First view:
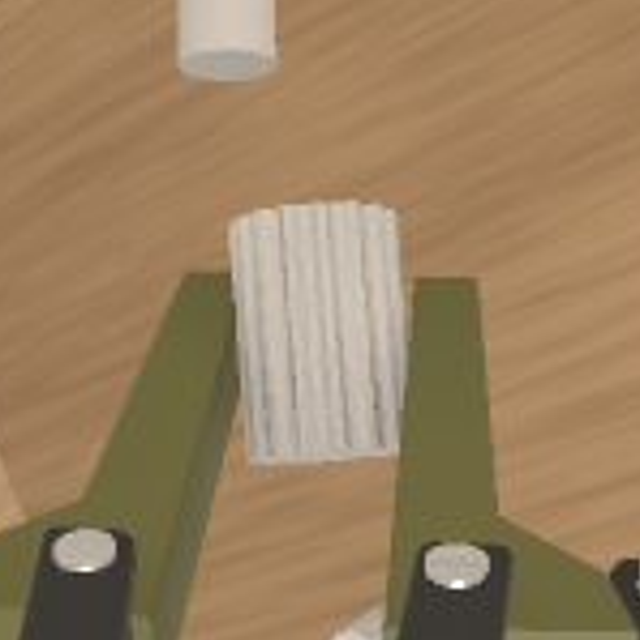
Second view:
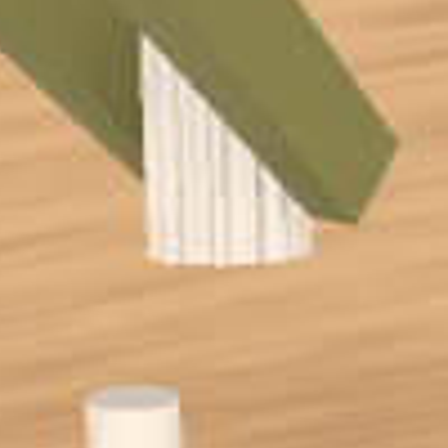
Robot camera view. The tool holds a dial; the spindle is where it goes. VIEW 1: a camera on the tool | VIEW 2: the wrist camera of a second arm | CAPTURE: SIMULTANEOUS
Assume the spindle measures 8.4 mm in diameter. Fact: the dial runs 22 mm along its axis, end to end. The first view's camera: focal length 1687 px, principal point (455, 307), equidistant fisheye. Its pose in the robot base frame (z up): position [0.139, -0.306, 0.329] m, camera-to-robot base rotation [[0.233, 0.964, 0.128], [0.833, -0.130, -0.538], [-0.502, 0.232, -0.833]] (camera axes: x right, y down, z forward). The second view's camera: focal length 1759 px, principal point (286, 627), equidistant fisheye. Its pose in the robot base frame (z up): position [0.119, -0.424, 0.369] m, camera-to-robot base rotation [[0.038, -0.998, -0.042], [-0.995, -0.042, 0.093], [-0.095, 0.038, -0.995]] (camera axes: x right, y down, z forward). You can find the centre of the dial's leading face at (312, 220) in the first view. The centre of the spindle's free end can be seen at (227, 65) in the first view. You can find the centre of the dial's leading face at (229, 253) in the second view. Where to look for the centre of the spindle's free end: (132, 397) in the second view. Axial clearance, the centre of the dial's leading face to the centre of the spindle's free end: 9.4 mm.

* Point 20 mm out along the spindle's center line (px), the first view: (229, 295)
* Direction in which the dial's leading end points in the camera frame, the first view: [-0.09, -0.98, 0.15]
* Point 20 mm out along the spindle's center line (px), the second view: (127, 173)
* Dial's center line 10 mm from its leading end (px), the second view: (226, 151)
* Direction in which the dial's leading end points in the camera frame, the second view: [0.02, 0.94, 0.34]
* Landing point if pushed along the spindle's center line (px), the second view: (230, 347)
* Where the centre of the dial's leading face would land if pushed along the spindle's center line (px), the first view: (310, 126)
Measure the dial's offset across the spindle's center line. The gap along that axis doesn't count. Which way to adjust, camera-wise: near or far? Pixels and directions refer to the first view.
Near.
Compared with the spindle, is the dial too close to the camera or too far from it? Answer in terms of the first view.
Too far
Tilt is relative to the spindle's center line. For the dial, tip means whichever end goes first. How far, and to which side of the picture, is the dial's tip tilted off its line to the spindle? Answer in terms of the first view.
3° to the left
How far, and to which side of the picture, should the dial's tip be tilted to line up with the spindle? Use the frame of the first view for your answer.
3° to the right
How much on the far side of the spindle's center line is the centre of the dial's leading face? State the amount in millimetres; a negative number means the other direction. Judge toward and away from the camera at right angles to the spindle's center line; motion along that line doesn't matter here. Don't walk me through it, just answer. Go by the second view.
18.0
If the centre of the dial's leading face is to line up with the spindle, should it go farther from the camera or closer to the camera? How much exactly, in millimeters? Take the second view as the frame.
Closer, 18.0 mm
